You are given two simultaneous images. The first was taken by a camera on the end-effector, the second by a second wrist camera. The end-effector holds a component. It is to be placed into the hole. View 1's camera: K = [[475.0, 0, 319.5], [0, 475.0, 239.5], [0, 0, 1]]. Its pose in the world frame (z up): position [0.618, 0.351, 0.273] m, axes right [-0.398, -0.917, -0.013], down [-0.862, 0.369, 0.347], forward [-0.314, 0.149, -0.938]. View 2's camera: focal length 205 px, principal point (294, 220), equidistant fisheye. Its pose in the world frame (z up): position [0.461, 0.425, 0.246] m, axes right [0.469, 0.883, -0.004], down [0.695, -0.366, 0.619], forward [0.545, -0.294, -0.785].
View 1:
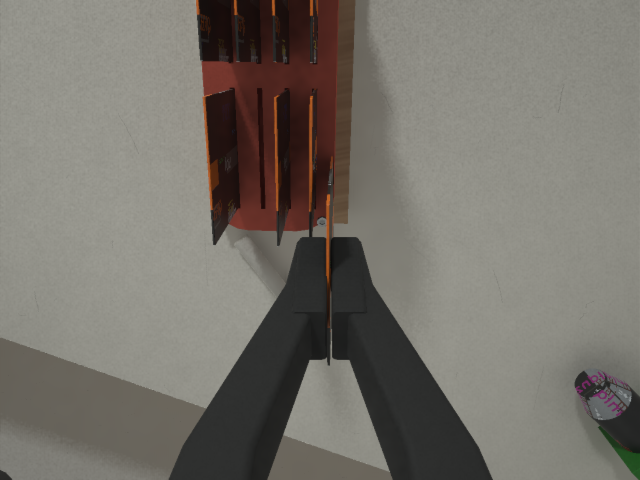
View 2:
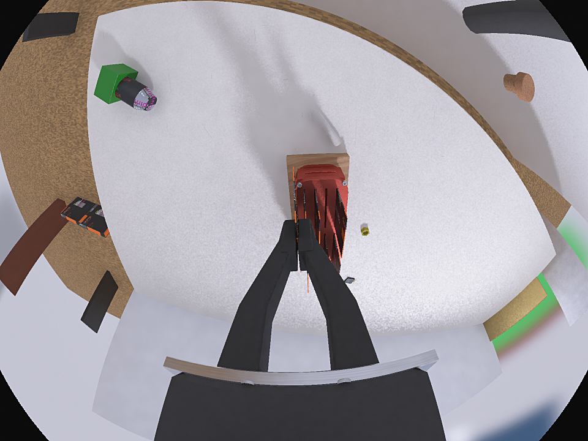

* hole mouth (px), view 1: (261, 150)
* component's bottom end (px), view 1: (332, 213)
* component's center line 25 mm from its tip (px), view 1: (331, 229)
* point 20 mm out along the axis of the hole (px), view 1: (255, 159)
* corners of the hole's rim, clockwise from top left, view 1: (257, 88), (262, 88), (265, 208), (260, 208)
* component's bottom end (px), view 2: (295, 189)
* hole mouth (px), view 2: (325, 209)
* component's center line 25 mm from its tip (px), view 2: (296, 203)
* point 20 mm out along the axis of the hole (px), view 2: (328, 220)
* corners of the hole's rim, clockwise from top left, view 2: (325, 188), (327, 188), (326, 227), (324, 227)
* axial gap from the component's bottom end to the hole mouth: 1.9 mm
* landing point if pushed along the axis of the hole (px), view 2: (295, 188)
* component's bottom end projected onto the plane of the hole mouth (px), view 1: (332, 212)
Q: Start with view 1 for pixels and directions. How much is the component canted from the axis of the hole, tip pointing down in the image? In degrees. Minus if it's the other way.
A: +1
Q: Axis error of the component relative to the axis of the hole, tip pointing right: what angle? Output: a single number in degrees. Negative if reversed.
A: +1
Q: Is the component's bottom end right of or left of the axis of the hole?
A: right
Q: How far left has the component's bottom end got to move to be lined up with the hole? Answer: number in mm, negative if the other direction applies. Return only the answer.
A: +32.8
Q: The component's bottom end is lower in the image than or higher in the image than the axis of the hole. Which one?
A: lower
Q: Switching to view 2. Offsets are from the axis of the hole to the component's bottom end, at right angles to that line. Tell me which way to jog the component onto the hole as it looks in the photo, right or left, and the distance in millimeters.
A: Right, 30.6 millimeters
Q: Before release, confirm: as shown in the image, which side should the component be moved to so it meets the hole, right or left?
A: Right
